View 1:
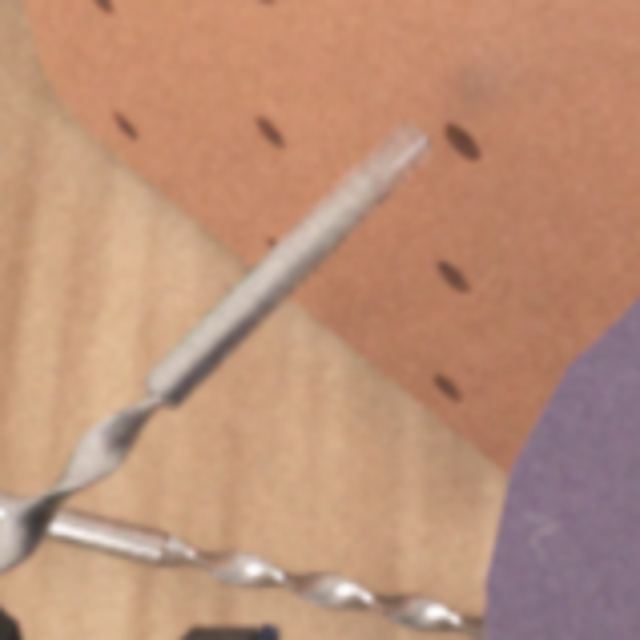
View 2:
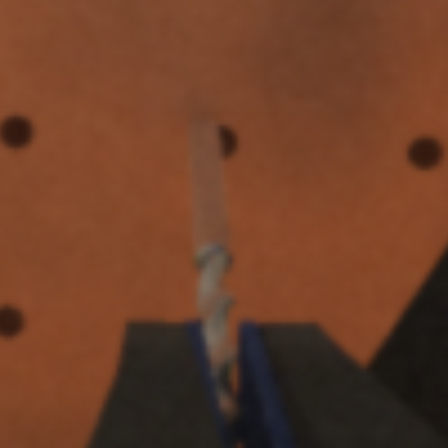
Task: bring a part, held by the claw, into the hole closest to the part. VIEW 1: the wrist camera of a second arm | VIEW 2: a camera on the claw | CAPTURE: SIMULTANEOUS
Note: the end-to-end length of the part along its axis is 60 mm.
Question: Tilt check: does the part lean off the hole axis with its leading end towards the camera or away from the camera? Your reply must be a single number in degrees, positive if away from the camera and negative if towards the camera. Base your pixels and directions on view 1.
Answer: -7
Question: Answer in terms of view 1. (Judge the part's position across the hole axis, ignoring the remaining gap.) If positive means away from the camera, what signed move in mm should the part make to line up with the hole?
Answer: +1.0 mm
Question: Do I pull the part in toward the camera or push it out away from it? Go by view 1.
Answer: Push it out away from the camera, 1.0 mm.
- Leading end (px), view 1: (418, 135)
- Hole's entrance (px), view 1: (462, 142)
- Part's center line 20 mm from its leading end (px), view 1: (226, 327)
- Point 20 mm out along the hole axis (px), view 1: (273, 320)
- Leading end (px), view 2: (203, 132)
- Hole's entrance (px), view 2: (220, 142)
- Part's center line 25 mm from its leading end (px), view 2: (212, 252)
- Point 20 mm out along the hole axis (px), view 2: (234, 212)
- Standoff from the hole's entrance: 2.6 mm
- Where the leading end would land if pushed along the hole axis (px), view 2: (202, 123)
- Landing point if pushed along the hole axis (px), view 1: (442, 112)
